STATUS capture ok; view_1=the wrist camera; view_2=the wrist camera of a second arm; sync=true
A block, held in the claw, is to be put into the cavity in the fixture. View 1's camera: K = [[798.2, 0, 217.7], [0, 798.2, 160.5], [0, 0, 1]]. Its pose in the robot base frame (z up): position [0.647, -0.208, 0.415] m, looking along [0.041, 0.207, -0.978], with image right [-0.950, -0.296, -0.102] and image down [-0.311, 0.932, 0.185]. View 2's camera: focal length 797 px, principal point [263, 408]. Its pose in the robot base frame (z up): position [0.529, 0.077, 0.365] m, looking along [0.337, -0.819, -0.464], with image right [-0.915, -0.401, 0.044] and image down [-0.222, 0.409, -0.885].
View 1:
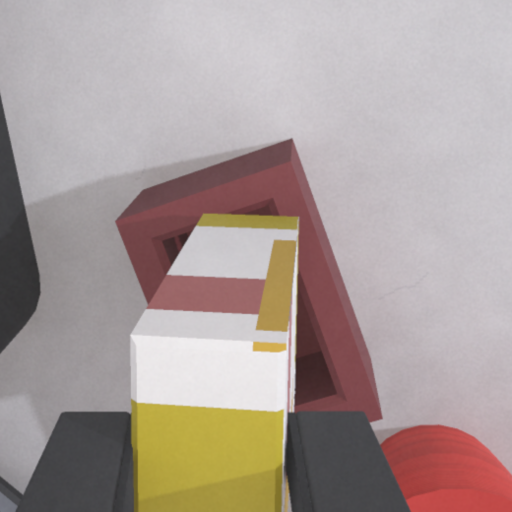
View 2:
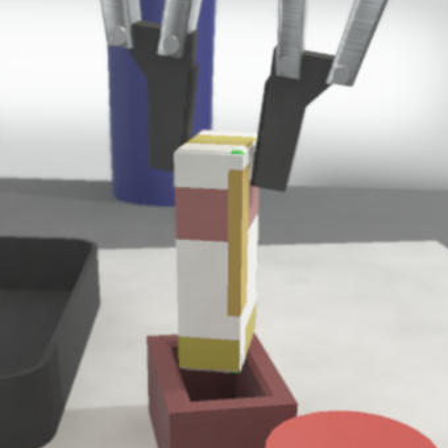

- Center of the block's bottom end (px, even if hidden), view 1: [250, 307]
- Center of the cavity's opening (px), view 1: [249, 320]
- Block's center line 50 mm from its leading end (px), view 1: [221, 424]
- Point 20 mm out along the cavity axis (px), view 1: [243, 360]
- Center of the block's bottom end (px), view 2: [219, 348]
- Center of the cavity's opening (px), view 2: [216, 366]
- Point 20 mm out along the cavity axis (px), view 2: [217, 310]
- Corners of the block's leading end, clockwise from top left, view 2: [204, 327], [252, 330], [237, 372], [182, 368]
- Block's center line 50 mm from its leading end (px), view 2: [220, 199]
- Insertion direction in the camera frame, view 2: [-0.04, 0.88, 0.46]
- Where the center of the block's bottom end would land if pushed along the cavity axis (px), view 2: [219, 361]
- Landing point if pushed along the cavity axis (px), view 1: [251, 299]
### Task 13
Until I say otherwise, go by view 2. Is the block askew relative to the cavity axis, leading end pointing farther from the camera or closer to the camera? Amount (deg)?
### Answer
Closer, 1 deg
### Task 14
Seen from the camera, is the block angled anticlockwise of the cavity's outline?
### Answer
No
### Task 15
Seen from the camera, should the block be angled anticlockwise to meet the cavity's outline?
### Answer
Yes
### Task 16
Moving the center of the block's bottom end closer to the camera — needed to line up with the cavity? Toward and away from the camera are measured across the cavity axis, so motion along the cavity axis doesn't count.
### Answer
Yes
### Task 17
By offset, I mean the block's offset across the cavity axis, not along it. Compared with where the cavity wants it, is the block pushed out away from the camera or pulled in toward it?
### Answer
Pushed out
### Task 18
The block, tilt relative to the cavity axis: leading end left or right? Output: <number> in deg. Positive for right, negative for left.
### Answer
1
